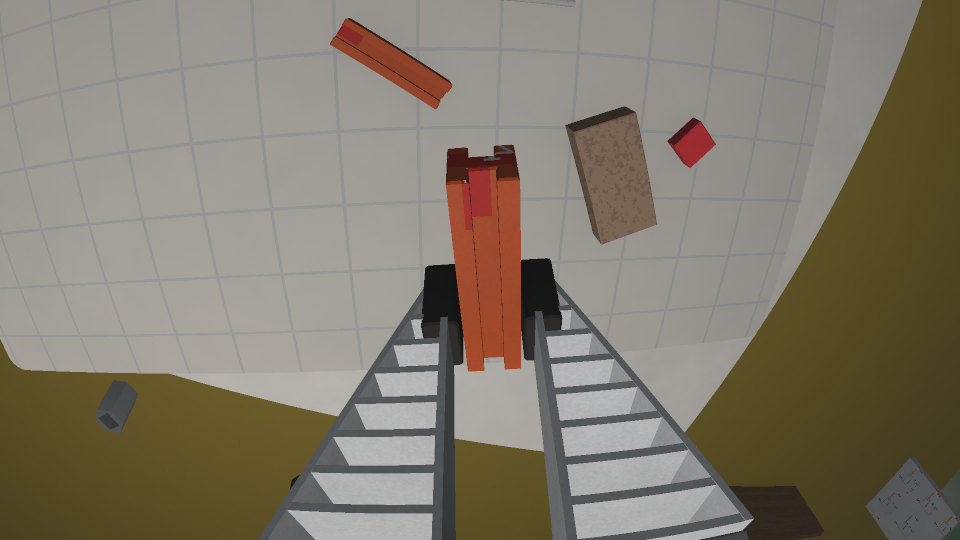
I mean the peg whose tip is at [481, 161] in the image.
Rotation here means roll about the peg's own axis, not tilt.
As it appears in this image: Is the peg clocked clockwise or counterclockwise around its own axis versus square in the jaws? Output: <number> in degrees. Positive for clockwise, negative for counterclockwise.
0

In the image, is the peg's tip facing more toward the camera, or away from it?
Toward
